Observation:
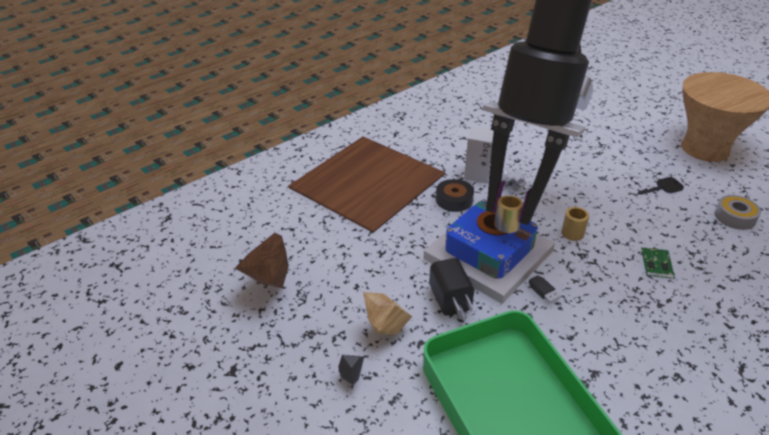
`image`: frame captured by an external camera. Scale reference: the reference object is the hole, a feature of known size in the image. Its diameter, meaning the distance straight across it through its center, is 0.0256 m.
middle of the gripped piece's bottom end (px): (506, 224)
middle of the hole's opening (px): (495, 221)
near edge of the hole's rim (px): (494, 229)
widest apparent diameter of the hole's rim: 25 px
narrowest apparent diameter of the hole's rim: 16 px
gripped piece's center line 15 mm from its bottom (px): (508, 213)
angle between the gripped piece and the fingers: 15°
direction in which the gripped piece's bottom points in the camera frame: [-0.01, 0.80, 0.60]
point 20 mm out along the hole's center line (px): (497, 206)
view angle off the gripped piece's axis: 53°
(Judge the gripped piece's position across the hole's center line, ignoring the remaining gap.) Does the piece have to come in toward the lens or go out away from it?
out
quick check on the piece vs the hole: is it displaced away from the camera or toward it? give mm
toward the camera, 14.3 mm
